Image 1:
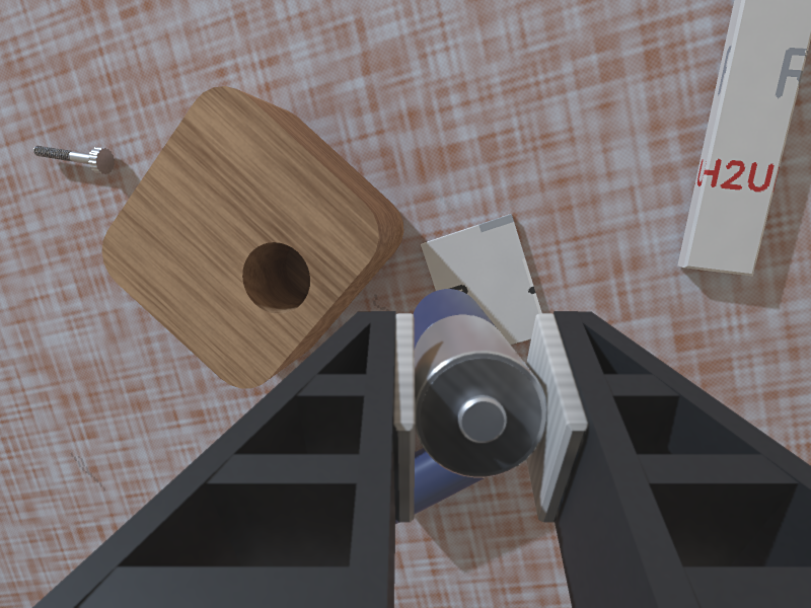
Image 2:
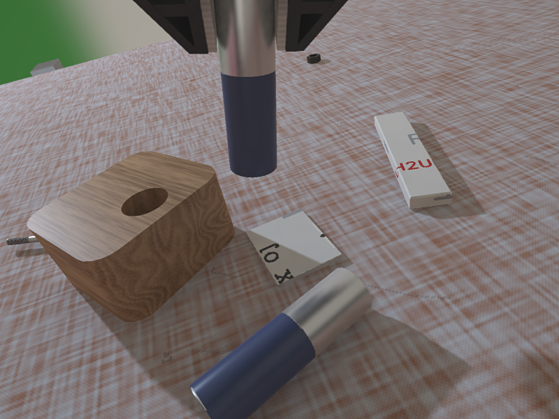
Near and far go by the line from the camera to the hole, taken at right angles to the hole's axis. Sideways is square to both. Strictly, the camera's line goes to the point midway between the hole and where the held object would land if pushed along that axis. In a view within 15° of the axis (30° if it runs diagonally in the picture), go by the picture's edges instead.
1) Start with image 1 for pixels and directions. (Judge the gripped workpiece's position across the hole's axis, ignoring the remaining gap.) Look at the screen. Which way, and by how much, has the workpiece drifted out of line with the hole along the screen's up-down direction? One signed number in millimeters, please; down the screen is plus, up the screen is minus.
+7.1 mm
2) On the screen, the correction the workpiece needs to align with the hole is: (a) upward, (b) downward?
(a) upward
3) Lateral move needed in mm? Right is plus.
-39.2 mm
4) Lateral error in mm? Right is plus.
39.2 mm
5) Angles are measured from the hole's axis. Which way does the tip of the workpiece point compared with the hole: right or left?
Left
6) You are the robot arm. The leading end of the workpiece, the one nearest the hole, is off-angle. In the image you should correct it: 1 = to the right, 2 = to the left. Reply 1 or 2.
1
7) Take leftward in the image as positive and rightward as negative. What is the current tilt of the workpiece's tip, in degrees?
10.4°
